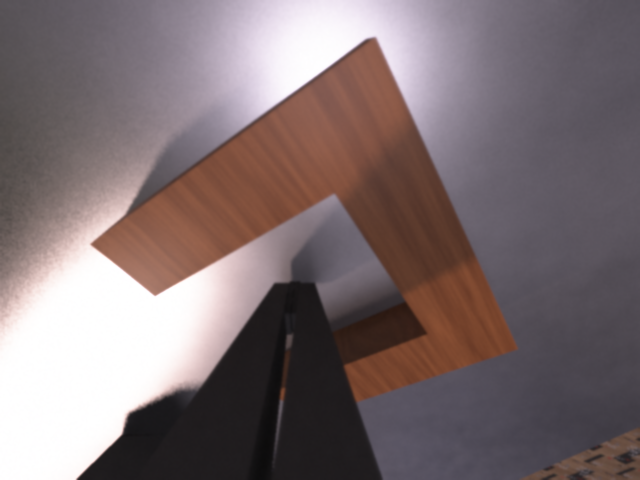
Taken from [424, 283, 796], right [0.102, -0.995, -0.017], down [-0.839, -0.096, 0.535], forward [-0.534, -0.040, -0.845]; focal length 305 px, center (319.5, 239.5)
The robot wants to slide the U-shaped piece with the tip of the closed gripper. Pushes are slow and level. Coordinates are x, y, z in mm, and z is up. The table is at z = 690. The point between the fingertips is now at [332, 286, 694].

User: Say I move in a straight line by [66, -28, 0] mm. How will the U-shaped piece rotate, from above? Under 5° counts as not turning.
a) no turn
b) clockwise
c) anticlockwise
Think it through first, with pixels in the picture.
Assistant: The push goes from [295, 290] to [392, 146].
In the picture, it goes mostly up.
The center of mass is at [348, 273]. Projected to the push's height, it's at [347, 264].
The push's line passes left of the center of mass.
Pushing up, left of the center of mass, turns it clockwise.
Answer: b

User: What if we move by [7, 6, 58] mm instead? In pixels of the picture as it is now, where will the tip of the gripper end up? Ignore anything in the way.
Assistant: [256, 416]

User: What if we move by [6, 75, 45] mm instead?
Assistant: [33, 356]

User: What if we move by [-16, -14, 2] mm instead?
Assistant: [323, 322]
